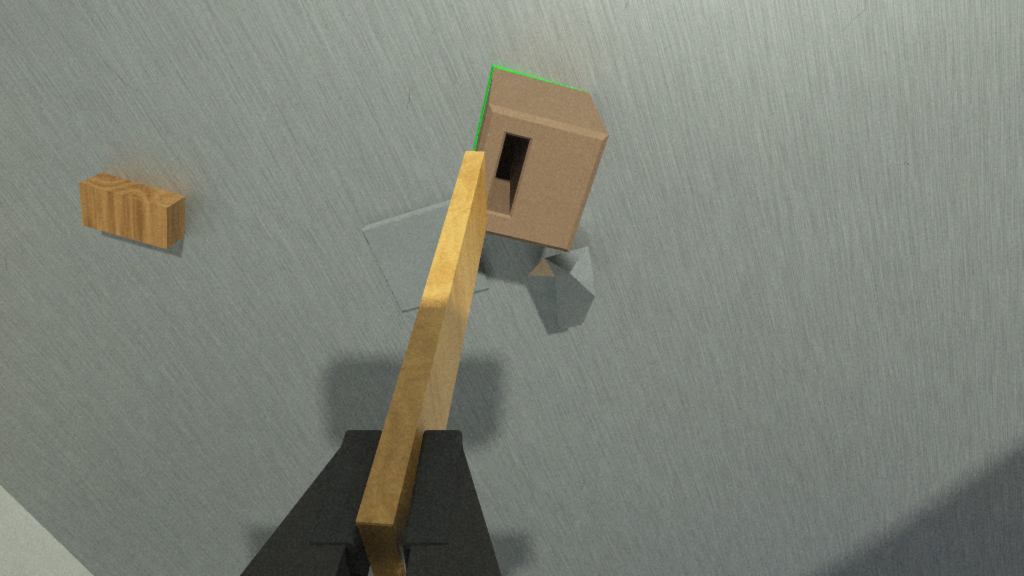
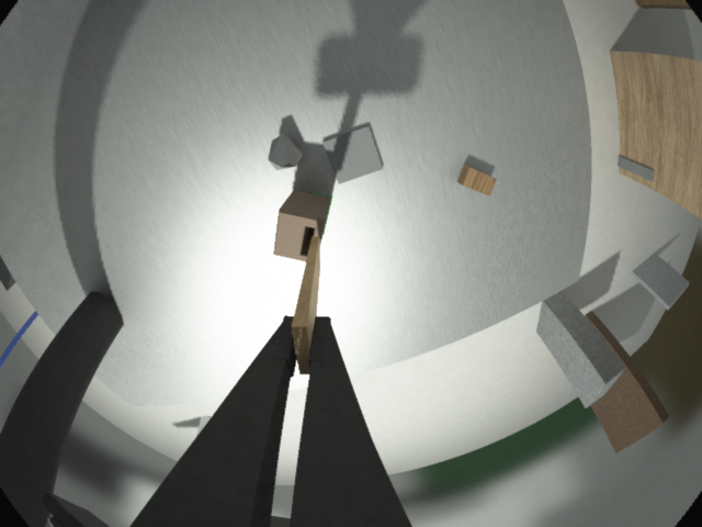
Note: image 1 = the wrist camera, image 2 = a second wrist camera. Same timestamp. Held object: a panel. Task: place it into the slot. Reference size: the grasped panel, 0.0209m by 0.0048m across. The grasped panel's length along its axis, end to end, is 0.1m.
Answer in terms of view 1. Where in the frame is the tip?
[477, 187]
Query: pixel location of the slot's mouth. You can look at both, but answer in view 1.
[507, 176]
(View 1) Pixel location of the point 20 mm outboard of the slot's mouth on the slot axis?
[507, 204]
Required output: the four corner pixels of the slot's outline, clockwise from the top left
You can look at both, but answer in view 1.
[506, 134], [530, 140], [509, 216], [486, 210]
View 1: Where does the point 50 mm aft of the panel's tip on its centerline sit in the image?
[445, 317]
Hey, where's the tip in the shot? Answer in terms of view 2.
[316, 251]
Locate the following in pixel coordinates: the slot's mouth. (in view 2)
[307, 241]
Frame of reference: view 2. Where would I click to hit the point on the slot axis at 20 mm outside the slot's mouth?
[302, 256]
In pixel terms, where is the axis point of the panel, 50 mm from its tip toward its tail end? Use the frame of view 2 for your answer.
[311, 285]
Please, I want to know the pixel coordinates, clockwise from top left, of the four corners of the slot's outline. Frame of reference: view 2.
[305, 226], [314, 228], [309, 256], [300, 254]
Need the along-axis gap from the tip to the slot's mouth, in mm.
11.9 mm
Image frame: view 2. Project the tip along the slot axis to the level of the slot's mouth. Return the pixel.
[318, 243]
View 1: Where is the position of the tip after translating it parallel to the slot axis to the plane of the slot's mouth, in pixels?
[479, 172]
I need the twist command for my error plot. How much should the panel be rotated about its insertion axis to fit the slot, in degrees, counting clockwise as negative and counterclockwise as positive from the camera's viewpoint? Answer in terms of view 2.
-14°
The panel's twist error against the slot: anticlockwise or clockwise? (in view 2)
The twist error is anticlockwise.
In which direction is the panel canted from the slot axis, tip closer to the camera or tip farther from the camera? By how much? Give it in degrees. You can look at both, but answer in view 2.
farther, 11°
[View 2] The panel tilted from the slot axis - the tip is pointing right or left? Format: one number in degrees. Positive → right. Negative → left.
-1
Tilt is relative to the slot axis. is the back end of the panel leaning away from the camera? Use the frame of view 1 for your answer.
yes
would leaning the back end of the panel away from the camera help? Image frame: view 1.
no
